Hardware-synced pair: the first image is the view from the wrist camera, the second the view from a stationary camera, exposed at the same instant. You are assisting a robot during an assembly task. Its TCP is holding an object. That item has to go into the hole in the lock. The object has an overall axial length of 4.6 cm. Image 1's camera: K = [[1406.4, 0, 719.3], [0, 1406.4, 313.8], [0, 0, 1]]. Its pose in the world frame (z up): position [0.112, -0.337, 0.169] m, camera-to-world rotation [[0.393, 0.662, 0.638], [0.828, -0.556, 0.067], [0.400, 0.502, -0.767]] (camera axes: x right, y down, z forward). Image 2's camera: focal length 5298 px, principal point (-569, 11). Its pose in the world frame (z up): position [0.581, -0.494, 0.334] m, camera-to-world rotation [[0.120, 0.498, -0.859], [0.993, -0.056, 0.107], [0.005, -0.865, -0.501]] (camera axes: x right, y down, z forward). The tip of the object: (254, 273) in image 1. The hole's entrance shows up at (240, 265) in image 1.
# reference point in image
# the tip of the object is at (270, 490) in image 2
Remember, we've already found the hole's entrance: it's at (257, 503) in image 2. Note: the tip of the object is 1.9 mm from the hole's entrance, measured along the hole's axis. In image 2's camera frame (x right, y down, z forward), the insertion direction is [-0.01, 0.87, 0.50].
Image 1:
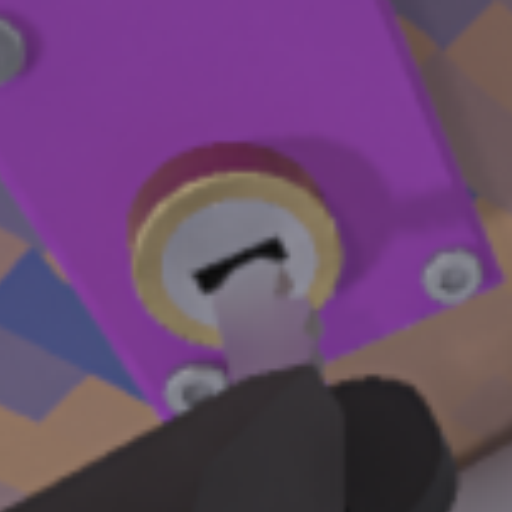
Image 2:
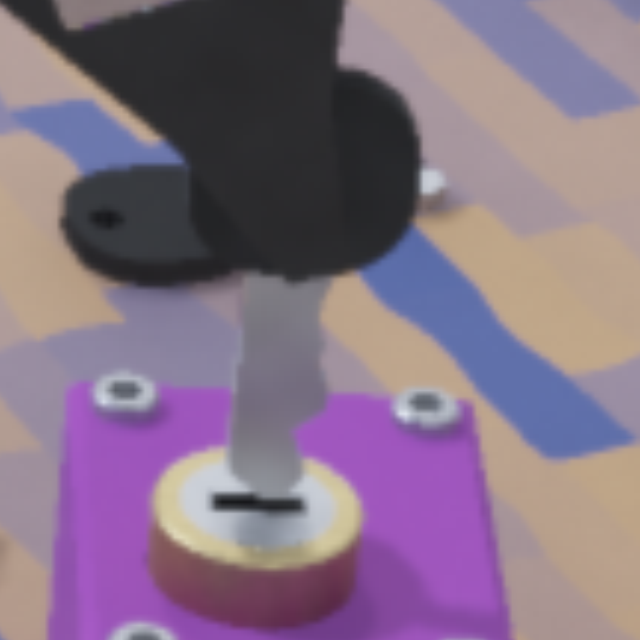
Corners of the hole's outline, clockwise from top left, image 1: (189, 272), (277, 234), (290, 258), (203, 296)
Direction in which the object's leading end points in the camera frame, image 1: [-0.40, -0.50, 0.77]
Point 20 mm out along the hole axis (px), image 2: (275, 330)
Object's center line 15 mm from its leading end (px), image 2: (283, 360)
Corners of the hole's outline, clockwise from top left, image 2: (208, 492), (305, 496), (307, 514), (210, 510)
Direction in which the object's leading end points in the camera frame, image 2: [-0.01, 0.87, 0.50]
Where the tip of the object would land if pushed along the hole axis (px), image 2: (268, 506)
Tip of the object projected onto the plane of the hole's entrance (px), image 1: (251, 264)
